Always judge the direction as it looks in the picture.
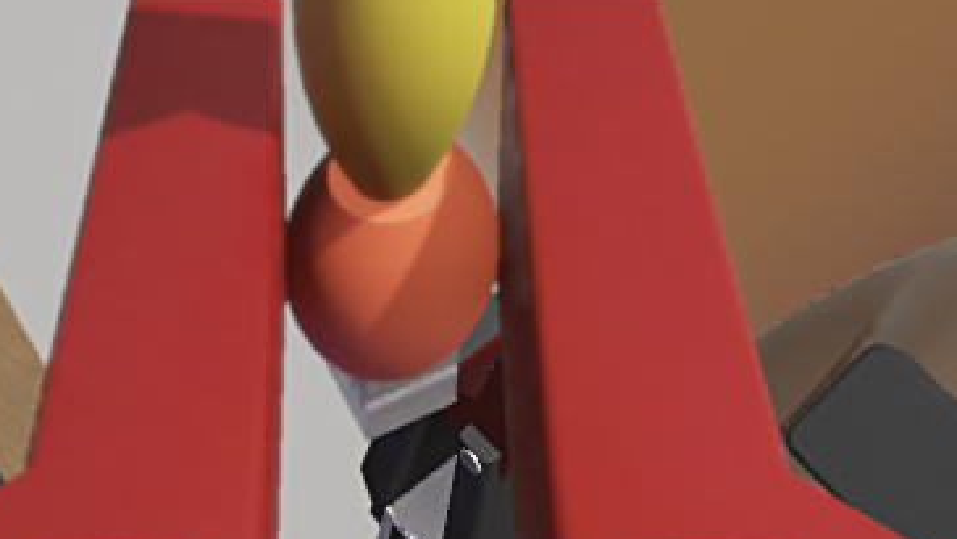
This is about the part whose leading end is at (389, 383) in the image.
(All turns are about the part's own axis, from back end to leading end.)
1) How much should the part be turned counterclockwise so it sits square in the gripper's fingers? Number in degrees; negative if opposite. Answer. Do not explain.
-26
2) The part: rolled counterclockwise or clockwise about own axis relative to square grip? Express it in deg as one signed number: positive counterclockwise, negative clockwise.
26
